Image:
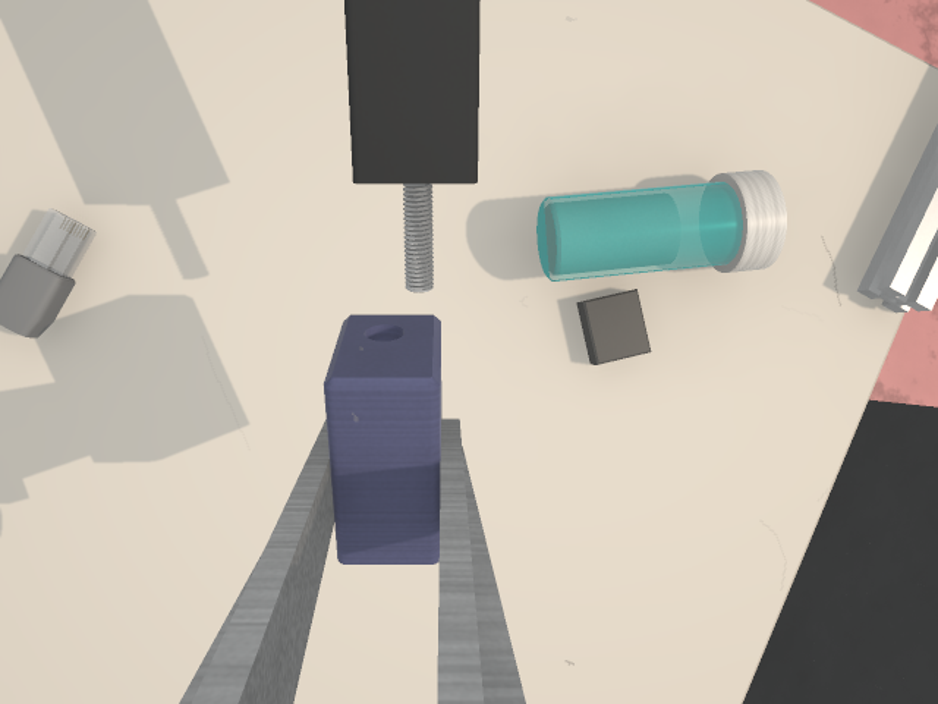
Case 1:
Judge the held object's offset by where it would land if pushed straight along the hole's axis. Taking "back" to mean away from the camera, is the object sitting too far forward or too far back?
too far back
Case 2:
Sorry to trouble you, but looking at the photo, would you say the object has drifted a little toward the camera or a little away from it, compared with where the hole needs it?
away
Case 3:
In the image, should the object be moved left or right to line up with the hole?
Left
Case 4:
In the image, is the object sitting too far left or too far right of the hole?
Right
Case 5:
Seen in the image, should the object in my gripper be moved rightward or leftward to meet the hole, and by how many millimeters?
Leftward, 7.1 mm
